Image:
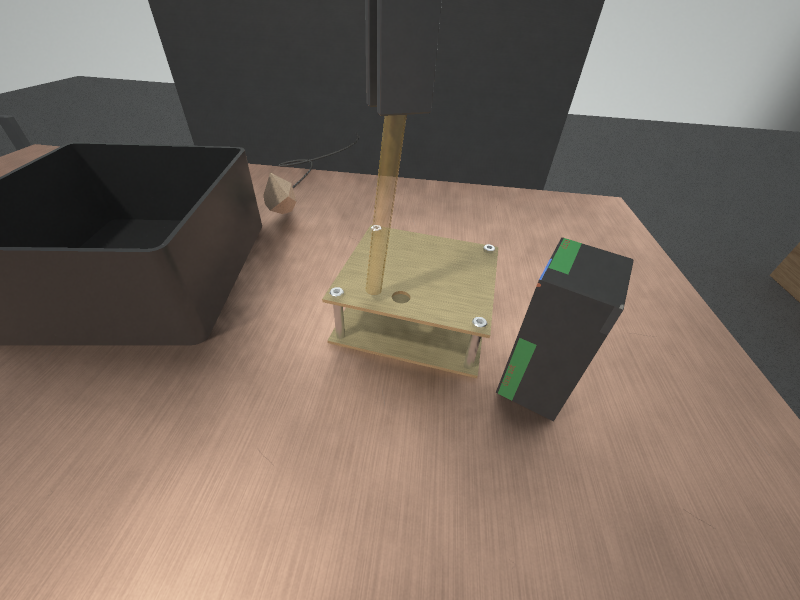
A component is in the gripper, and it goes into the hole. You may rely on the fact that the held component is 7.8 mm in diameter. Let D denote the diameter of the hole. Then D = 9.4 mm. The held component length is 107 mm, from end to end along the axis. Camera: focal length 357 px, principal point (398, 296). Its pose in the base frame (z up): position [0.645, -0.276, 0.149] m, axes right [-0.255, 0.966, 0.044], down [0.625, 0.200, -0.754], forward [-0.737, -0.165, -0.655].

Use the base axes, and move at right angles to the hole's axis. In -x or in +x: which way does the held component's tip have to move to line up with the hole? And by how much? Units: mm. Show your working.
Move right ≈ 13.7 mm, along [-0.26, 0.97, 0.00]
Move away from the camera ≈ 1.3 mm, along [-0.97, -0.26, 0.00]
x: 13.7 × -0.26 + 1.3 × -0.97 = -4.8 mm
So: -x, 4.8 mm
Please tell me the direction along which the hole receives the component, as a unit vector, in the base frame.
[0.00, 0.00, -1.00]
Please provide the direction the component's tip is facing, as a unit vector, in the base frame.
[0.08, -0.08, -0.99]
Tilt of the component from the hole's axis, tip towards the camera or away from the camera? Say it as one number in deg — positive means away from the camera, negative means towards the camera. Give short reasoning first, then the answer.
Tip at (373, 290)
50 mm back along its center line: (386, 191)
If it were straight, that would be at (373, 193)
The difference has a component of 3.3 px away from the camera
At about 1.1 px/mm, that's 3.3 / 1.1 = 3.0 mm
Its back end leans asin(3.0 / 50) = 3° that way, so its tip points towards the camera
So: -3
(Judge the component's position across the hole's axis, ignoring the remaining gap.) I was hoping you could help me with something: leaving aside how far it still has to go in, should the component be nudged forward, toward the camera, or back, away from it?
back
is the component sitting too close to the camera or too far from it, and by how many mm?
too close to the camera, 1.3 mm
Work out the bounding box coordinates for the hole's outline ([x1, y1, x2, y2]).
[391, 291, 410, 303]
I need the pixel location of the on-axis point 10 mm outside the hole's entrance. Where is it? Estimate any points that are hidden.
(402, 281)
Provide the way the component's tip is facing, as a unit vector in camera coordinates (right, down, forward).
[-0.14, 0.79, 0.60]
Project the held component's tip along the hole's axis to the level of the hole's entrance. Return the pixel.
(373, 297)
